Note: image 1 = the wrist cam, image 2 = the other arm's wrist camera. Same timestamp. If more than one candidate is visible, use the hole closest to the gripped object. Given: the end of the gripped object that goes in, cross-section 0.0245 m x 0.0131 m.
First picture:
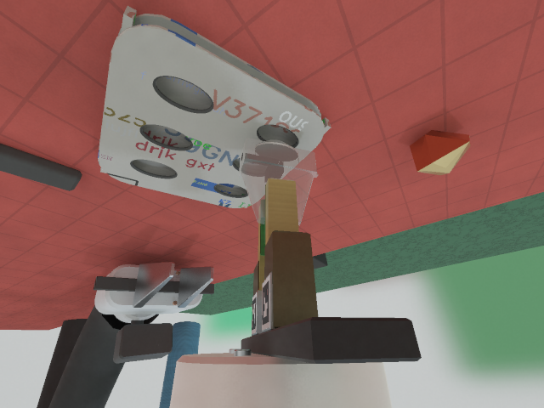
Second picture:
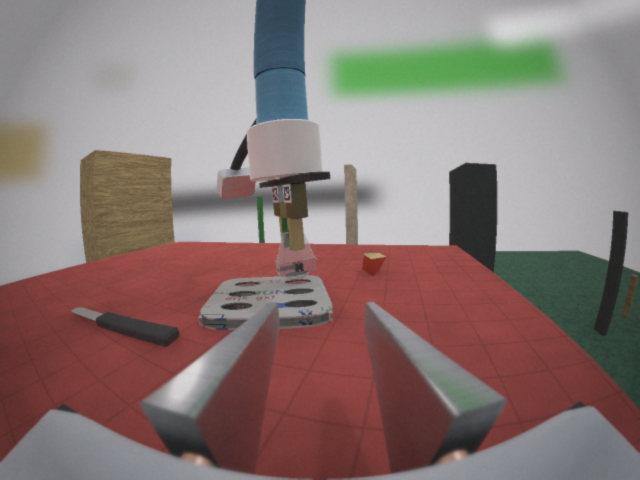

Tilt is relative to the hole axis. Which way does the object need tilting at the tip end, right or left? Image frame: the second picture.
Left

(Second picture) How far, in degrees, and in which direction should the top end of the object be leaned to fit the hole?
2.9° to the right

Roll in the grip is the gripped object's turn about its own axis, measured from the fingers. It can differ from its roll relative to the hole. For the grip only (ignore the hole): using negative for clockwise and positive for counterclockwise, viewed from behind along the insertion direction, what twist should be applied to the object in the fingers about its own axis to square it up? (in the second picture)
6.7°

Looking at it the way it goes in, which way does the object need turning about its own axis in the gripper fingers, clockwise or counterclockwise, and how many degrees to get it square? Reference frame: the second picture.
6.7° counterclockwise

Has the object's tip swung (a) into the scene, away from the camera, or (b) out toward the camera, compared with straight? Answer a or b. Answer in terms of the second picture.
a

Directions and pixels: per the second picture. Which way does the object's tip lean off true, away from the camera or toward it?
Away

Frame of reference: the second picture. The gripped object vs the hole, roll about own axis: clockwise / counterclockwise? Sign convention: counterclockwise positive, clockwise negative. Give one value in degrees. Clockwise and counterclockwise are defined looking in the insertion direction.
16.4
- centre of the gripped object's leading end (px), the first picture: (276, 144)
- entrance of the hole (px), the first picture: (278, 137)
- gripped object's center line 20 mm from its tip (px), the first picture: (277, 172)
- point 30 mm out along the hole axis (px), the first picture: (284, 181)
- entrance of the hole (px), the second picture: (297, 281)
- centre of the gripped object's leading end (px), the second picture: (297, 279)
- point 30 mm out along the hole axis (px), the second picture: (296, 252)
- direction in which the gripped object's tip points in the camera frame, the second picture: [0.07, 0.98, 0.21]
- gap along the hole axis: 3 mm
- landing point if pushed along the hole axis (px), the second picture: (297, 282)
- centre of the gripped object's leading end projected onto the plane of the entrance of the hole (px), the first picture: (276, 140)

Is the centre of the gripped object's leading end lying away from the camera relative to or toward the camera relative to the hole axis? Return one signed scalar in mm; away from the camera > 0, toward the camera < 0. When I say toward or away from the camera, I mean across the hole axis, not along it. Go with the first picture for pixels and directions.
2

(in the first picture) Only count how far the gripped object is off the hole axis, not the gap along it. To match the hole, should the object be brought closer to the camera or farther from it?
Closer
